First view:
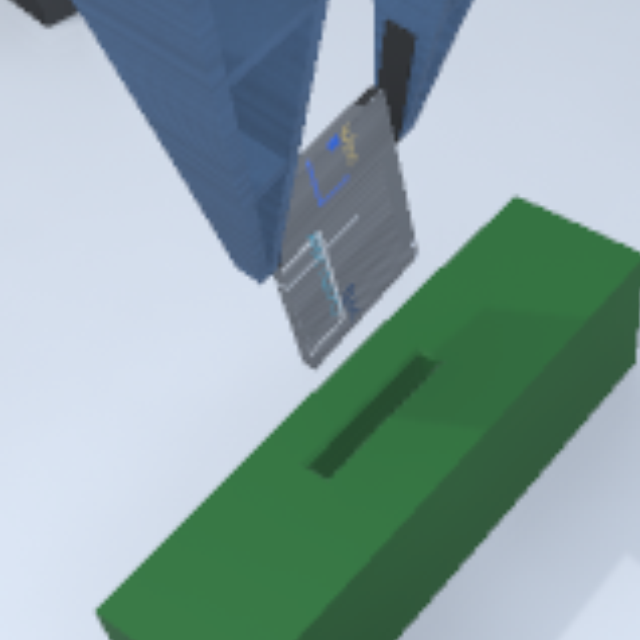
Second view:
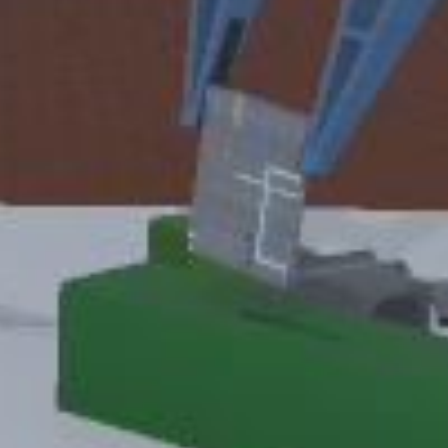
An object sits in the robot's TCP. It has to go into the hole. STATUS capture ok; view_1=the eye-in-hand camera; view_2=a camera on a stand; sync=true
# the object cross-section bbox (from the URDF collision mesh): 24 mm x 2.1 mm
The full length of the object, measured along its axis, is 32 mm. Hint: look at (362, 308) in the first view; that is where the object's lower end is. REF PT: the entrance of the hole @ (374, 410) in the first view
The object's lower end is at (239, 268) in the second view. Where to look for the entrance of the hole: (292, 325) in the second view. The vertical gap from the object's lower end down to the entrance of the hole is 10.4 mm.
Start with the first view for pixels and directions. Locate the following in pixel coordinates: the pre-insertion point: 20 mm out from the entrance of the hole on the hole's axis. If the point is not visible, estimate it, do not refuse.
(360, 311)
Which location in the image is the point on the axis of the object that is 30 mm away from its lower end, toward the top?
(321, 156)
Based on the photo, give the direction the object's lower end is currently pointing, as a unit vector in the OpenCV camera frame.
[0.23, 0.42, 0.88]
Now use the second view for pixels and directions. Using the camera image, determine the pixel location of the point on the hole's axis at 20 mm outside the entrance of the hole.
(296, 219)
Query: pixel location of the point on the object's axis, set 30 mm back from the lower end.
(259, 111)
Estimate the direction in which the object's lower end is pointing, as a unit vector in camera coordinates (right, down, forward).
[-0.14, 0.96, 0.26]
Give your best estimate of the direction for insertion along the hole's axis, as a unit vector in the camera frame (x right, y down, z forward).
[-0.05, 0.98, 0.19]
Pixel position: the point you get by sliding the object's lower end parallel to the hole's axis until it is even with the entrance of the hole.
(237, 323)
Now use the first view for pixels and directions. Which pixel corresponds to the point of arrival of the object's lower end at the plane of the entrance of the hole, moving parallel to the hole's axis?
(369, 358)
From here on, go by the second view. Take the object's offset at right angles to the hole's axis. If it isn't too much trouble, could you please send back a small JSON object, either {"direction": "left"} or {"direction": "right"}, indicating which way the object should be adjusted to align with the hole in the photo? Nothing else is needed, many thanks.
{"direction": "right"}
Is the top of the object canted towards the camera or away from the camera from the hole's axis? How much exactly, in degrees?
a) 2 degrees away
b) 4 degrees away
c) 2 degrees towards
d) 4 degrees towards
d
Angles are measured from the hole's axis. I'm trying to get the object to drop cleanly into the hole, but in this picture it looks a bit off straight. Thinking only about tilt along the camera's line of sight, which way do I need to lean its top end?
Away from the camera
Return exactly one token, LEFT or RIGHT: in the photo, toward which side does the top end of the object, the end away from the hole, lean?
RIGHT
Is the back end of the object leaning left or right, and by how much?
Right, 5°
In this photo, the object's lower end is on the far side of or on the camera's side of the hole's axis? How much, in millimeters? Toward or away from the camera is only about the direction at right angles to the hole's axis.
0 mm
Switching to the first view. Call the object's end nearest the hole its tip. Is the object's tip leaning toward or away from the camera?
It's leaning away from the camera.
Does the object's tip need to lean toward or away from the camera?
It needs to lean toward the camera.
